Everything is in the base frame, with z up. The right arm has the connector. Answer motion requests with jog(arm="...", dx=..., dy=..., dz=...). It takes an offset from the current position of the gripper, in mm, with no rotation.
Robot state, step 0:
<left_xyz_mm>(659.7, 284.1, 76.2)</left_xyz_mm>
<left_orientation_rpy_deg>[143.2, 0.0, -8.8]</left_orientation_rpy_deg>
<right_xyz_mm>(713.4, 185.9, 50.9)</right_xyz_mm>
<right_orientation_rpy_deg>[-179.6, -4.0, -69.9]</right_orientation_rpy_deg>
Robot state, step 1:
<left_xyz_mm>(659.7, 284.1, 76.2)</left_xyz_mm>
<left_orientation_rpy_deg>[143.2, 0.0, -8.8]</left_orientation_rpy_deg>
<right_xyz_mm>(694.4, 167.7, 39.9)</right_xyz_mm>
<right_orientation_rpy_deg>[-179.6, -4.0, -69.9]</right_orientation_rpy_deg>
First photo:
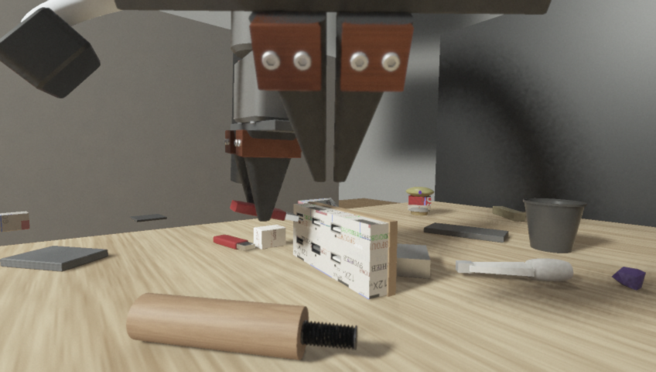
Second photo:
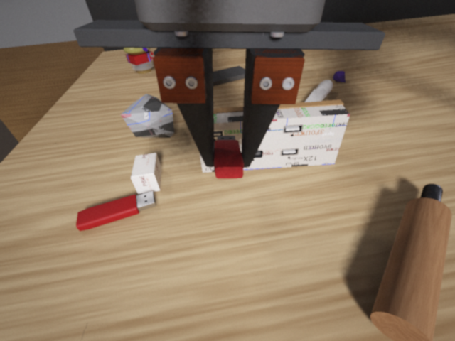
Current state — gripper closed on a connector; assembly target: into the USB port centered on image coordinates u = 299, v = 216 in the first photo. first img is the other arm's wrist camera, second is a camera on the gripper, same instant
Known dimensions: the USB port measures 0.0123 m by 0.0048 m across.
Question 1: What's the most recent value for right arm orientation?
[-179.6, -4.0, -69.9]
